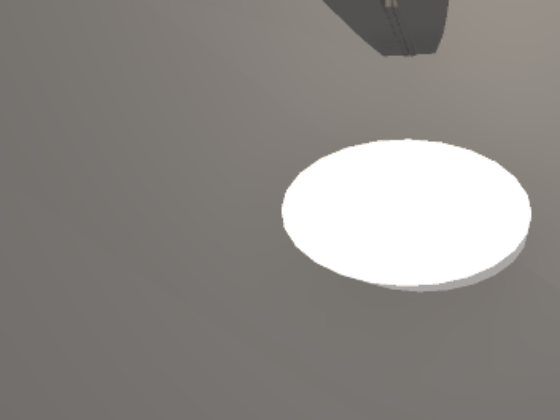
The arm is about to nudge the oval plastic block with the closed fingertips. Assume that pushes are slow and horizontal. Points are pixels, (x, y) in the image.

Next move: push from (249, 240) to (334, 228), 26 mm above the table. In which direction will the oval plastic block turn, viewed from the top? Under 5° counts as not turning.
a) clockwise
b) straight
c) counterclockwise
b
